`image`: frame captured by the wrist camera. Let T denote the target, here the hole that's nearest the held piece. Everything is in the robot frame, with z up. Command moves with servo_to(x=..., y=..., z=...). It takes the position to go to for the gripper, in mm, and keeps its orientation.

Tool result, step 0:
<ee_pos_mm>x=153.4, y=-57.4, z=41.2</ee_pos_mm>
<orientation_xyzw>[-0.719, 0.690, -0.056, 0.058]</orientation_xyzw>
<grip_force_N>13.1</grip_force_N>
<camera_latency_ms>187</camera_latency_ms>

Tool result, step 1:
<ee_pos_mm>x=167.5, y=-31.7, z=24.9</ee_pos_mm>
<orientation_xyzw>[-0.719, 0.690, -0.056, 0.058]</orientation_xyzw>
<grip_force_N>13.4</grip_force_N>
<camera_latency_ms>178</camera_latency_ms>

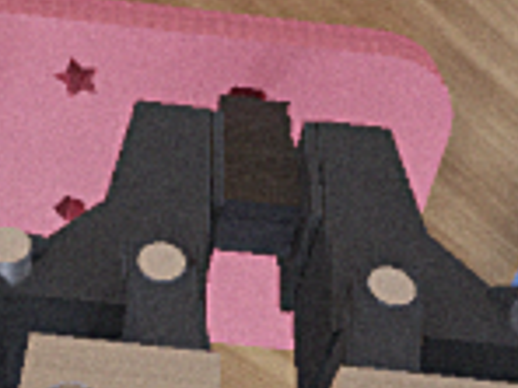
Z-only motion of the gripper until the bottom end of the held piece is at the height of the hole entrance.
servo_to(x=167.5, y=-31.7, z=24.1)
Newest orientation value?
[-0.719, 0.690, -0.056, 0.058]
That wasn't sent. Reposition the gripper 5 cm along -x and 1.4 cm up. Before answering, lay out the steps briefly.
Now at x=167.5, y=-31.7, z=24.9
Move by x=-50.0, y=0.0, z=14.0
x: 167.5 - 50.0 = 117.5
y: -31.7 + 0.0 = -31.7
z: 24.9 + 14.0 = 38.9
Final answer: servo_to(x=117.5, y=-31.7, z=38.9)
